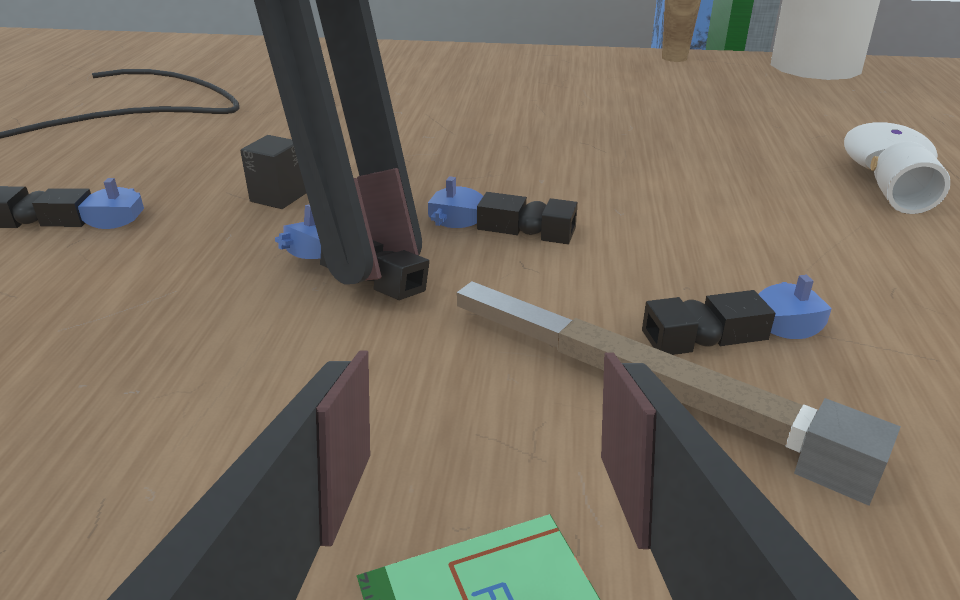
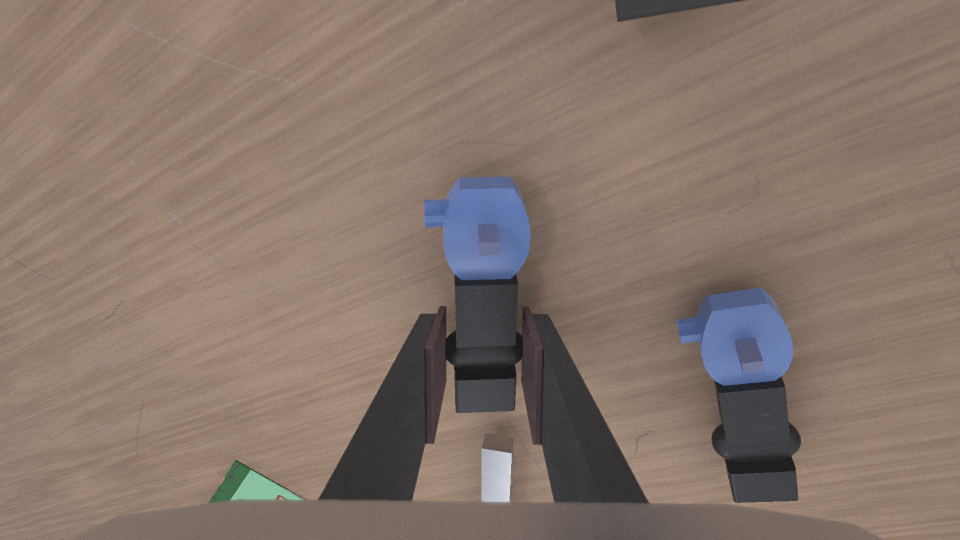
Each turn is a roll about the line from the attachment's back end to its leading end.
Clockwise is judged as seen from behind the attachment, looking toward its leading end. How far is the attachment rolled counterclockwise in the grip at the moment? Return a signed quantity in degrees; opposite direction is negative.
4

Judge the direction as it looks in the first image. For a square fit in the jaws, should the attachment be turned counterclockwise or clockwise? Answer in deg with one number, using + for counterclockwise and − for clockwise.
4

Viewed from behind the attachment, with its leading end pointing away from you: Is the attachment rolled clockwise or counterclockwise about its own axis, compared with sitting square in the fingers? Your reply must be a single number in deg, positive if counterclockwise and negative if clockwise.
4
